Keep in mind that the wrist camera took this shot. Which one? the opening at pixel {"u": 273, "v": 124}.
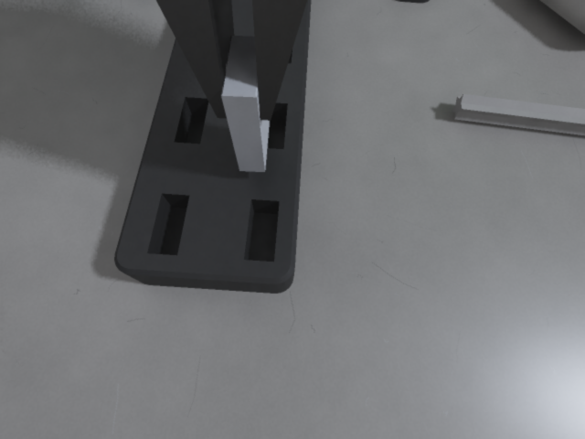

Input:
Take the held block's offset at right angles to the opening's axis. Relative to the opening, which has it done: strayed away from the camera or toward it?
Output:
toward
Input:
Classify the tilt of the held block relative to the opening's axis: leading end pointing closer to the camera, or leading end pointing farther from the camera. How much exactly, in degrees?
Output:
0°
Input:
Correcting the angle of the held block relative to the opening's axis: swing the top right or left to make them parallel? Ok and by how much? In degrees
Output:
0°
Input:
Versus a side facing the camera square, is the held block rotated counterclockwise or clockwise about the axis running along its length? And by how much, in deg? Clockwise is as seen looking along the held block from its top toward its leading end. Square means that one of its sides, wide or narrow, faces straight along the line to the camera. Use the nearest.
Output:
Clockwise, 12°
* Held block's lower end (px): [255, 146]
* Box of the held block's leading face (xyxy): [239, 122, 269, 172]
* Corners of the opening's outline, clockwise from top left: [263, 102], [287, 103], [283, 149], [257, 147]
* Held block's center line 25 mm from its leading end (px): [245, 80]
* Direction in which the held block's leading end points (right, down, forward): [-0.02, 0.39, 0.92]
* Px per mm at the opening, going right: 3.1
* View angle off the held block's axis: 36°
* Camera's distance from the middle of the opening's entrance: 11.1 cm
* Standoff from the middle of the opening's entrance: 5.3 mm
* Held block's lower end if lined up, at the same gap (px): [272, 113]
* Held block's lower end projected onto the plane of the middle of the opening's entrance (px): [256, 157]
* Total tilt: 0°
